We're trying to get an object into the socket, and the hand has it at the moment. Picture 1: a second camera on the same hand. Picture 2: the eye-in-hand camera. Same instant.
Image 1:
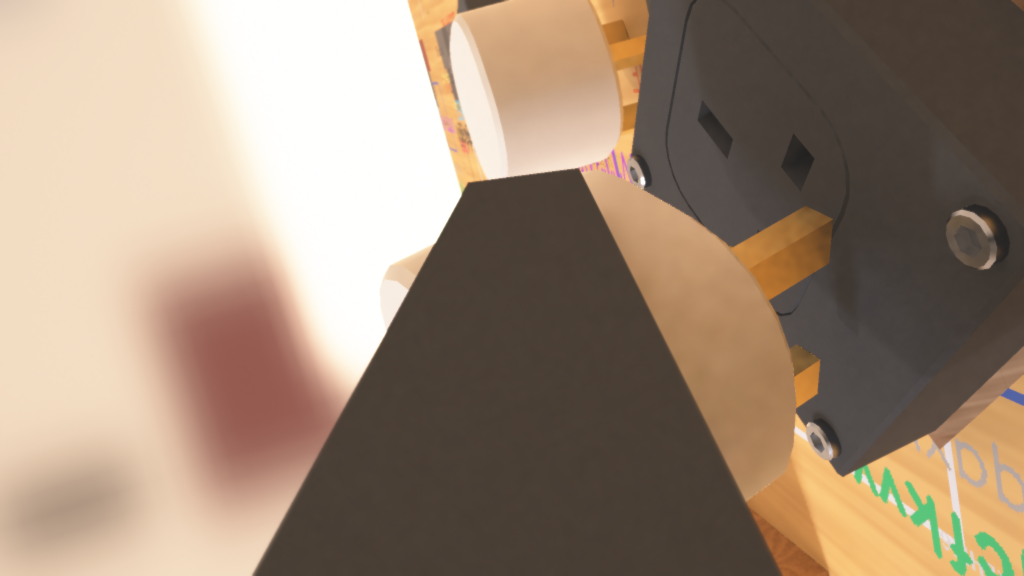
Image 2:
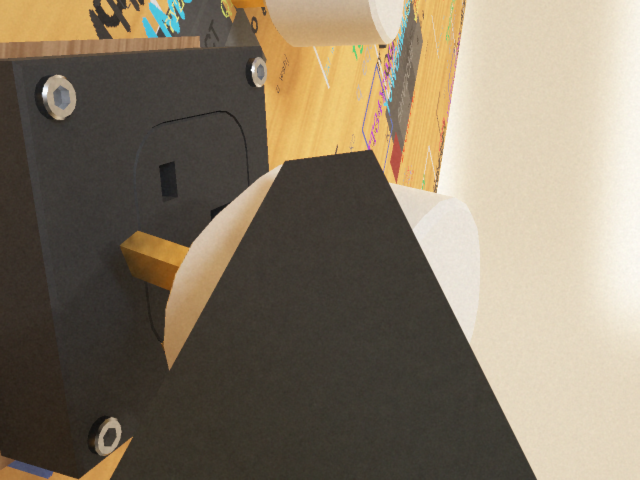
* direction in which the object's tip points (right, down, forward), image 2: [-0.83, -0.24, 0.51]
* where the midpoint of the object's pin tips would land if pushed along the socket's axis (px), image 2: (148,263)
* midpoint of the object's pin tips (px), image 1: (758,271)
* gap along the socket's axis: 9.2 mm
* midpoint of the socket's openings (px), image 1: (741,164)
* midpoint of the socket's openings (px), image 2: (202,225)
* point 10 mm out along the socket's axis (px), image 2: (244,229)
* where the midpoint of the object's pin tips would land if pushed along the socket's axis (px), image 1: (816,245)

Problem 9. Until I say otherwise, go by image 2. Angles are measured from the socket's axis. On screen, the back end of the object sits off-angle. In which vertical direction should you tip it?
Up

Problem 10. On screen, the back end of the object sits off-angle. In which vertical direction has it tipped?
Down

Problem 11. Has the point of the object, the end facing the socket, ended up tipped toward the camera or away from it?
Away from it

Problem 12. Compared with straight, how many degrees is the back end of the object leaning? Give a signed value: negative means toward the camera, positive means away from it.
-7°
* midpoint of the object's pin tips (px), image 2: (190,268)

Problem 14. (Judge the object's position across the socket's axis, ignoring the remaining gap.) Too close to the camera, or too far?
Too close.
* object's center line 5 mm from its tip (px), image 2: (211,276)
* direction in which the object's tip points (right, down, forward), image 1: [0.83, -0.44, 0.35]
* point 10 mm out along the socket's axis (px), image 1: (682,188)

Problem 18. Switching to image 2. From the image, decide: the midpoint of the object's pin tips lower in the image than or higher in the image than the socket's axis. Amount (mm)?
8.4 mm lower

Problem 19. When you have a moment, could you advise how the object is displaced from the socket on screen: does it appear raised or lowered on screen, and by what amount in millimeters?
Lowered, 8.4 mm

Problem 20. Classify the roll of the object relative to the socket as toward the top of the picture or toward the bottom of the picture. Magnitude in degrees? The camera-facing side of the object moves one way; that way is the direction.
22° down
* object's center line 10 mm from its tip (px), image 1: (702,304)

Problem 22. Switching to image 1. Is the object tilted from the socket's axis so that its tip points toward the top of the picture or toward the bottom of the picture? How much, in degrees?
5° up
